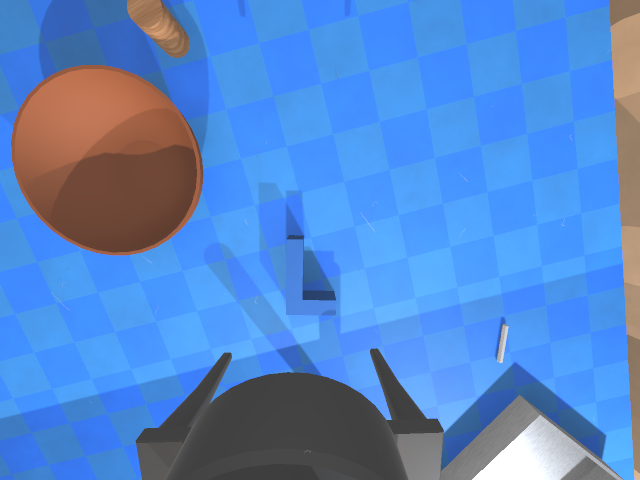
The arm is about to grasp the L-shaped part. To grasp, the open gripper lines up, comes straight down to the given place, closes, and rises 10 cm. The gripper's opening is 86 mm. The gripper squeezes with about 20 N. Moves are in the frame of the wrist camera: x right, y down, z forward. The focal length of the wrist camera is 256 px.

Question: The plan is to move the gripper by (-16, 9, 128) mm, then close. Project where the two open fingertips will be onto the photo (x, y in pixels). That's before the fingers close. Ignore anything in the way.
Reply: (256, 312) and (333, 310)

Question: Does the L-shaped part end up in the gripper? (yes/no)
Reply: no

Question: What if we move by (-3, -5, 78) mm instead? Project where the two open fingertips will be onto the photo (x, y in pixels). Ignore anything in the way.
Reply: (257, 312) and (351, 310)

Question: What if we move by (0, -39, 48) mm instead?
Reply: (252, 279) and (358, 277)

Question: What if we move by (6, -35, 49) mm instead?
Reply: (259, 285) and (365, 283)

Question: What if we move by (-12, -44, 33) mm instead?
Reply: (231, 277) and (346, 274)

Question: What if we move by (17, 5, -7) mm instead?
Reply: (257, 369) and (401, 365)

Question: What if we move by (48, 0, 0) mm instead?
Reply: (309, 355) and (447, 351)

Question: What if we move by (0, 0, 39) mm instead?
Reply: (249, 332) and (360, 329)

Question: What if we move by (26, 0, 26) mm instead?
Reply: (280, 339) and (399, 336)
